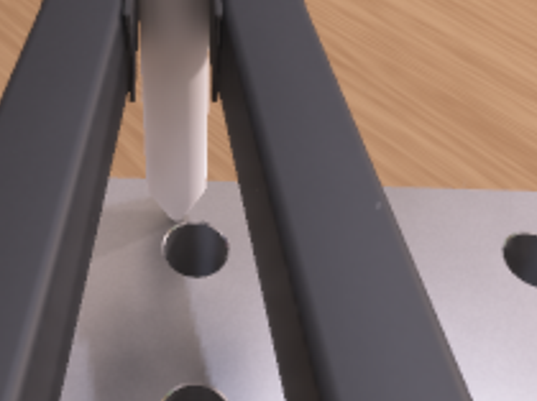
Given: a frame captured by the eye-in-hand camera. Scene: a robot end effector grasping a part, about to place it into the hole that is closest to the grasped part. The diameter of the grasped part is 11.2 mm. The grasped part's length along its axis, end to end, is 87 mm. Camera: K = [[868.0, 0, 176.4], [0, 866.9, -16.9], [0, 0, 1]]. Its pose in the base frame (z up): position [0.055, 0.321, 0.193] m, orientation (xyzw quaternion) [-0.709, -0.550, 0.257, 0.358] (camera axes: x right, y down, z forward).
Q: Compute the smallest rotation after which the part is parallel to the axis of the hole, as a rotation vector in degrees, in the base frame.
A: [-2, 0, 0]
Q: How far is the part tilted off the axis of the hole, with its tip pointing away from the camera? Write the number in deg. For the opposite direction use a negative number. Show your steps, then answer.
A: If it were straight, the part would be seen about 37° from end-on
It's seen about 37° from end-on
Its rear end leans 37 - 37 = 0°
So: 0
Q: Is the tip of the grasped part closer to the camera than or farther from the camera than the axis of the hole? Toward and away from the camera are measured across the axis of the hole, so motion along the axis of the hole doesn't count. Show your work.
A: Tip at (176, 214), hole at (195, 248)
Gap along the axis ≈ 0.2 mm
Pushed straight in, it lands at (176, 215)
Its miss has a component of 31.3 px farther from the camera
Scale that way ≈ 4.38 px/mm
Offset = 31.3 / 4.38 = 7.1 mm
So: farther
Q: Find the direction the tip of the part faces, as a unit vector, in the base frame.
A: [0.00, 0.04, -1.00]
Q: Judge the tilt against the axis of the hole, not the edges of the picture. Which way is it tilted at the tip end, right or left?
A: right
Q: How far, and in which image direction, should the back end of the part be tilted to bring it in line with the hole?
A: 2° to the right
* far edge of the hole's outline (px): (196, 222)
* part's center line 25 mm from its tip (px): (175, 127)
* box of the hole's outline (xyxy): [164, 222, 227, 275]
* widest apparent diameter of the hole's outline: 63 px
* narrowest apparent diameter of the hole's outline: 54 px
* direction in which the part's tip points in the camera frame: [0.01, 0.78, 0.62]
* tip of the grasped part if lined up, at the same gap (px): (195, 247)
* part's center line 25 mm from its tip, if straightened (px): (181, 126)
